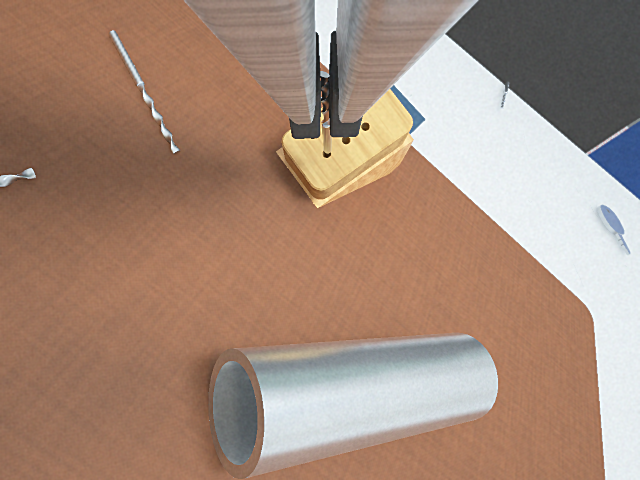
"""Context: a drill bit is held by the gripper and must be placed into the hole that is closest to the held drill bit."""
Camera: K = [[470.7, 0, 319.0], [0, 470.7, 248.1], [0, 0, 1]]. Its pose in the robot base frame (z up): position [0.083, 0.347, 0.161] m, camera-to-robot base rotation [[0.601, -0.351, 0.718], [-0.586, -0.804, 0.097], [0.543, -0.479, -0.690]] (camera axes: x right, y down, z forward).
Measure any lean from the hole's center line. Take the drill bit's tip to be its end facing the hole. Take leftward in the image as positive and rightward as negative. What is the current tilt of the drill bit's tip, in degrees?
-2.3°
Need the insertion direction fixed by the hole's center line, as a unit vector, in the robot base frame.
[0.67, 0.00, -0.75]
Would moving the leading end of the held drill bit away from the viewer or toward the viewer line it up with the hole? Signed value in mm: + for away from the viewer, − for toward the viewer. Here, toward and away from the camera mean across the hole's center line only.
2
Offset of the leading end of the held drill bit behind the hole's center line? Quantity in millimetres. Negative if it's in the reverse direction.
-2
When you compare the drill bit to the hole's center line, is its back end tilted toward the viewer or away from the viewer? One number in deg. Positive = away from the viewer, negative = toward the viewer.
-0.3
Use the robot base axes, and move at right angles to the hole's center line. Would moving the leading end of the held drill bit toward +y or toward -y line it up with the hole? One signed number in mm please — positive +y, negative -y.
2
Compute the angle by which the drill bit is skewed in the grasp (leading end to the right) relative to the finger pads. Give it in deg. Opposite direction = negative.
2.3
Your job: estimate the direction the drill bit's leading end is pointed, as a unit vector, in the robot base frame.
[0.69, -0.02, -0.72]
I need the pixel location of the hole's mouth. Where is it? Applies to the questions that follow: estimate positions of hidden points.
(326, 153)
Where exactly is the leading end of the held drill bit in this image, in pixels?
(327, 149)
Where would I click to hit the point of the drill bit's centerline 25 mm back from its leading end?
(326, 121)
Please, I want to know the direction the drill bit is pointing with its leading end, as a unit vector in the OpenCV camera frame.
[0.04, 0.12, 0.99]
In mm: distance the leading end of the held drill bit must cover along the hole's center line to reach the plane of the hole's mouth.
12 mm
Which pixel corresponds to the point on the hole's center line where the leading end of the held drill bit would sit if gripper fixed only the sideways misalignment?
(327, 142)
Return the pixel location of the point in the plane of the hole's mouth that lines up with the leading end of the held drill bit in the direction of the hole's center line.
(327, 159)
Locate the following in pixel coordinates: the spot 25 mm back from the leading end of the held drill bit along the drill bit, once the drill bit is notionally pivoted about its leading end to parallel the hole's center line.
(329, 121)
